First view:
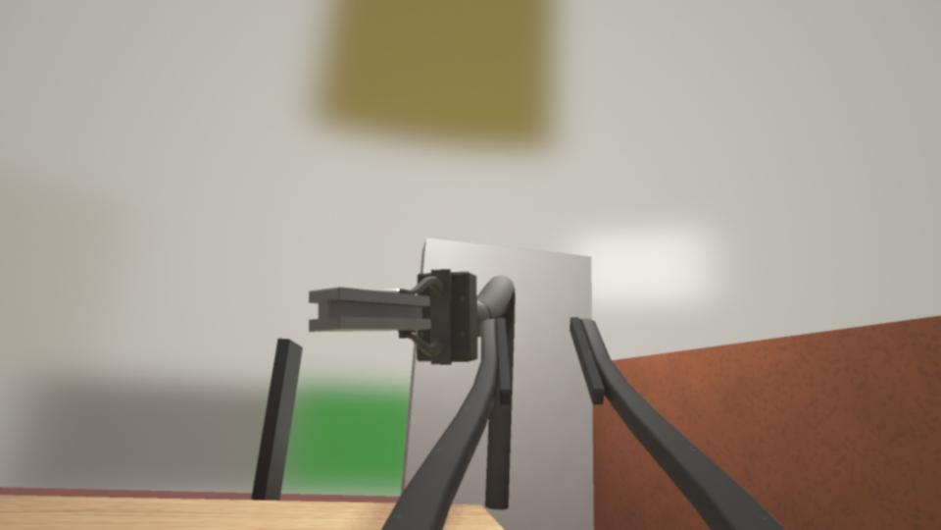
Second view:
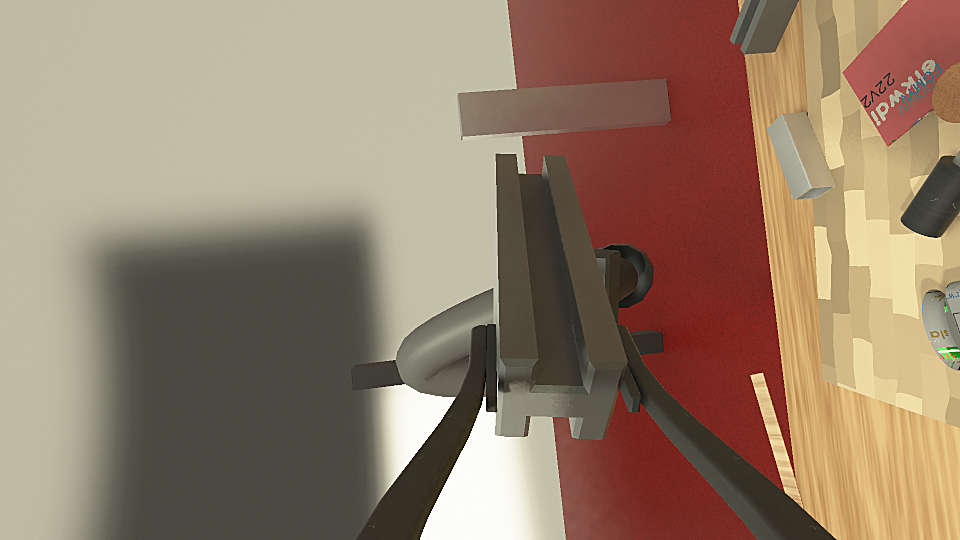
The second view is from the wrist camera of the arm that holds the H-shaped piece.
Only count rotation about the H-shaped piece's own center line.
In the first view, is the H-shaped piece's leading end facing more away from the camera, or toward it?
Toward

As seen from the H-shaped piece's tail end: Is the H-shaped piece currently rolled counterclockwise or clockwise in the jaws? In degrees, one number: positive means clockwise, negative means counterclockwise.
3

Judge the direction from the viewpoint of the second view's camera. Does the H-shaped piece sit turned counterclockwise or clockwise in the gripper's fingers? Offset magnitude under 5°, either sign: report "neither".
neither
